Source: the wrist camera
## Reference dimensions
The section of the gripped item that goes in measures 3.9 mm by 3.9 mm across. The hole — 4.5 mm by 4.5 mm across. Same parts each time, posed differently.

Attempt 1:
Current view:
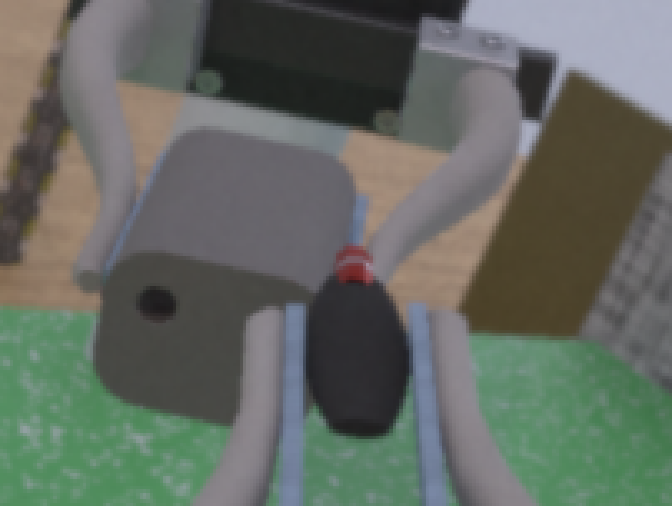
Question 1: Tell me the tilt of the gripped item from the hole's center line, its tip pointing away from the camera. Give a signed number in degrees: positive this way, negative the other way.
-2.9

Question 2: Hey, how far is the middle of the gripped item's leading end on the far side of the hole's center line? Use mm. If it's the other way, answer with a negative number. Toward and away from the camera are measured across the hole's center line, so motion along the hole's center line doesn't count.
-12.5

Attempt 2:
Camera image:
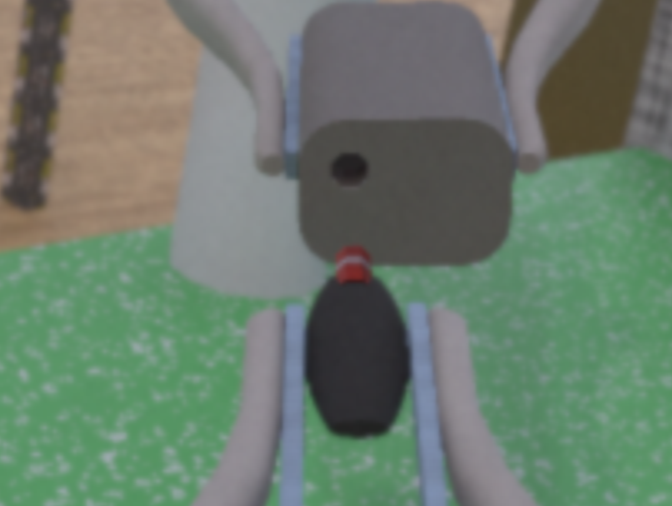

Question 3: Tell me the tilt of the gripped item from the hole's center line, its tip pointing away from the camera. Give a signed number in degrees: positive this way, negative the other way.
0.0

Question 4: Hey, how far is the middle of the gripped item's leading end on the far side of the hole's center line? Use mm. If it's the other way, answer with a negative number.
0.0

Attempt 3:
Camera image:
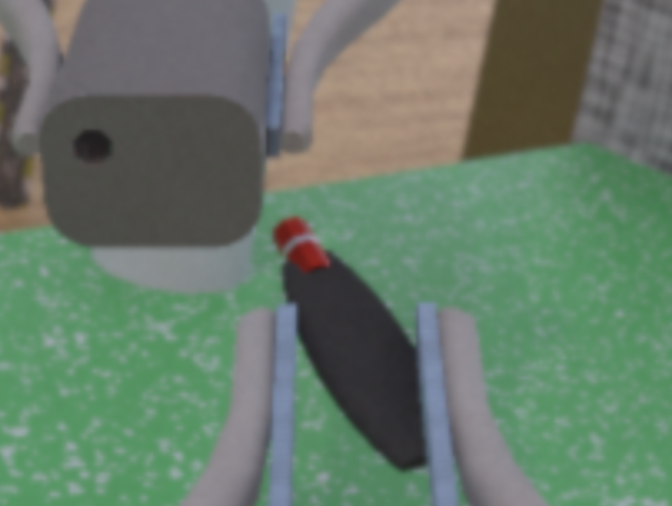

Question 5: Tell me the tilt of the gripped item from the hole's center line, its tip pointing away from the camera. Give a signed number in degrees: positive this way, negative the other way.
-15.4

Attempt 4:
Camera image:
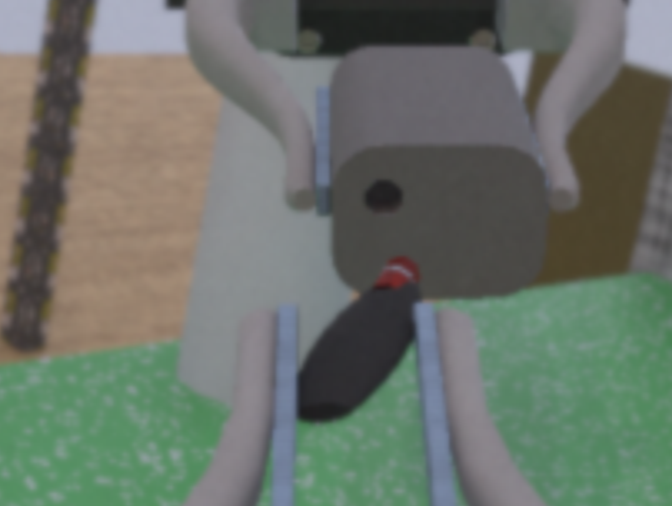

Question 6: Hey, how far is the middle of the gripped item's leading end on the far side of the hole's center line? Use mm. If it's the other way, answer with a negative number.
+0.5

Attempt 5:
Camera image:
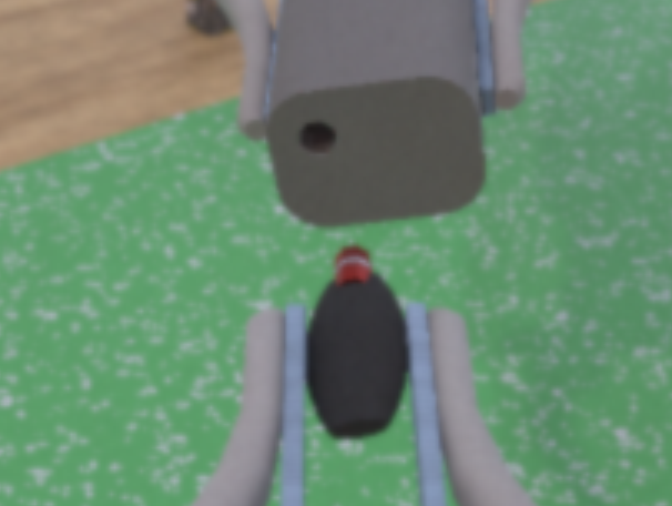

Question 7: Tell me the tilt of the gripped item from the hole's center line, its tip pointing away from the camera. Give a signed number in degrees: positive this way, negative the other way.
+7.1

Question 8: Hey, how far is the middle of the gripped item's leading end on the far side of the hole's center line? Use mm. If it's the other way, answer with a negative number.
-1.1

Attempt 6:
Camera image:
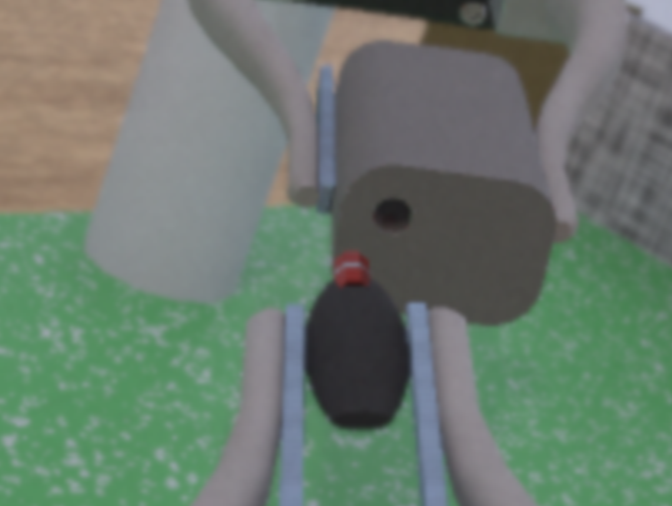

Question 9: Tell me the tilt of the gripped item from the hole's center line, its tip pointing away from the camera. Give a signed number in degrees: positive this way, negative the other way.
+2.8

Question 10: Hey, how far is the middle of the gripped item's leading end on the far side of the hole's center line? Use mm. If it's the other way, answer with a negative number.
-3.7

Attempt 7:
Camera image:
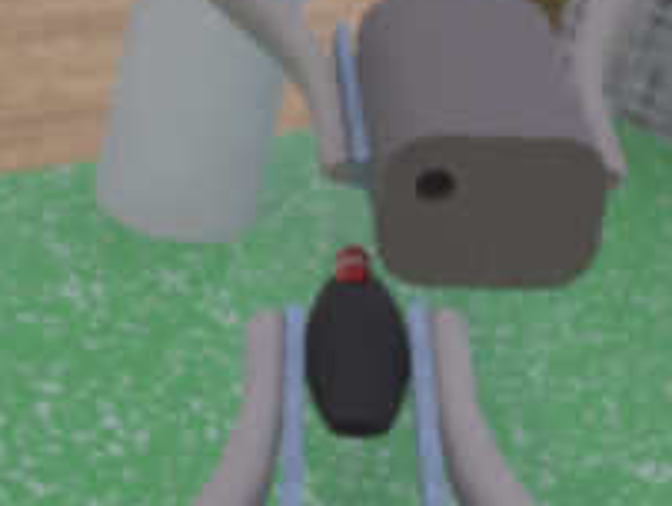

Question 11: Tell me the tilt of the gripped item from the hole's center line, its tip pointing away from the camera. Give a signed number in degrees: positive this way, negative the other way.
+3.3

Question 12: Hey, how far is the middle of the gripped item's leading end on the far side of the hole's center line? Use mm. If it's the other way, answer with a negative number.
+2.1

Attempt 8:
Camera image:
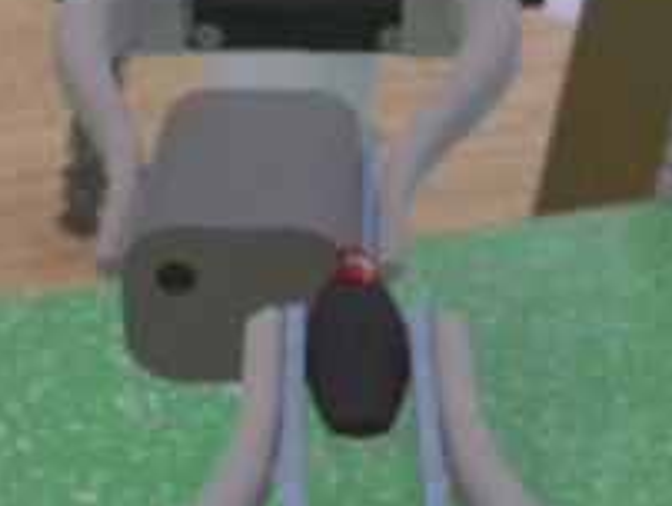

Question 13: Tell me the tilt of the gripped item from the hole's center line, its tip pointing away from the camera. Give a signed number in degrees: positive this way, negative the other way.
-0.5

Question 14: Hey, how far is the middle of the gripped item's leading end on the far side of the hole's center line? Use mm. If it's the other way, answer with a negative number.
-7.0
